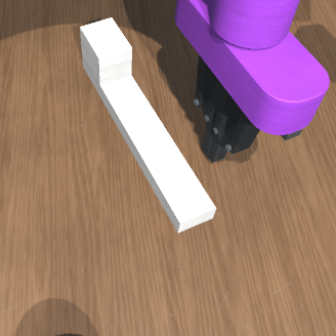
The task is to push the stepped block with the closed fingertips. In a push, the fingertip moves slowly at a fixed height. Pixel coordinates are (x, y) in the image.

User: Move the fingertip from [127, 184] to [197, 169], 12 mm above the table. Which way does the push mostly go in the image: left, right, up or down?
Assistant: right

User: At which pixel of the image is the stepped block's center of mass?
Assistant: [130, 104]

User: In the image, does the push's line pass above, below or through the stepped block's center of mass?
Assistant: Below it

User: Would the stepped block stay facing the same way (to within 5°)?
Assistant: No
